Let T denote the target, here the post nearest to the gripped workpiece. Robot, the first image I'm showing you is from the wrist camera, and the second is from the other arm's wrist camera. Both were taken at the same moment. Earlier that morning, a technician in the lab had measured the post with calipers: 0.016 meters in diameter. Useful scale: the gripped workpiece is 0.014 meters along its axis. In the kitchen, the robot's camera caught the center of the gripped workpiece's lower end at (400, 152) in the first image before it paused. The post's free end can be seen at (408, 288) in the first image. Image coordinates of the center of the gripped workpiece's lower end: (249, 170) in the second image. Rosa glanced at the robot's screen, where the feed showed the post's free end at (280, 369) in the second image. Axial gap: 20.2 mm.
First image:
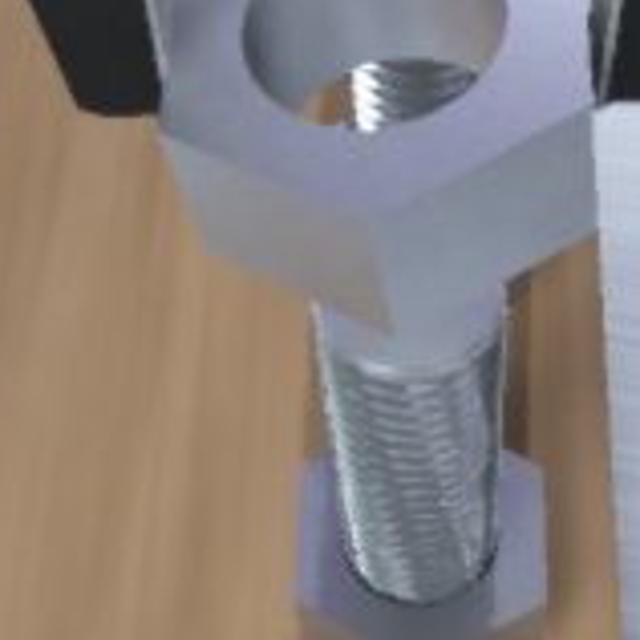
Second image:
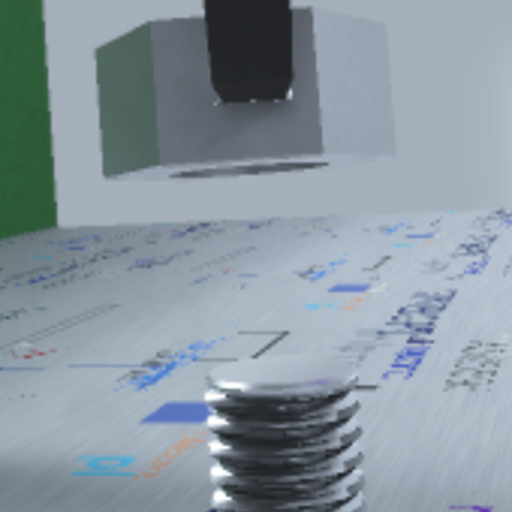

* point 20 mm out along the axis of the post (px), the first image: (400, 132)
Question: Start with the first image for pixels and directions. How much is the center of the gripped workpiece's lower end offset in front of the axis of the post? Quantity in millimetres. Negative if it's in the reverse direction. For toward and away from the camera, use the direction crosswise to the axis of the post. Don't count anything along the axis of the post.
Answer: 1.9
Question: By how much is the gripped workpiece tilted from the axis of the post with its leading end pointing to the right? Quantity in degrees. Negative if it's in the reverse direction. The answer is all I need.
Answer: 5
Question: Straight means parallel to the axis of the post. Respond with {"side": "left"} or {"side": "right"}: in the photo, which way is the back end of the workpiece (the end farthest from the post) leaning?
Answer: {"side": "left"}
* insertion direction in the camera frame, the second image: [0.06, 1.00, 0.02]
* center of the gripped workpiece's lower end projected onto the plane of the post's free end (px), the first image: (408, 308)
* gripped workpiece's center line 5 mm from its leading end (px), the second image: (245, 120)
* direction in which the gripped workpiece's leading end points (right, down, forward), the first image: [0.16, 0.51, 0.85]
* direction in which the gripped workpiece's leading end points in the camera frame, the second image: [0.07, 0.99, -0.08]
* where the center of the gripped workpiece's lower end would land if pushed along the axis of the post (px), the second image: (261, 369)
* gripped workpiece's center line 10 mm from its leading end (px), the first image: (381, 58)
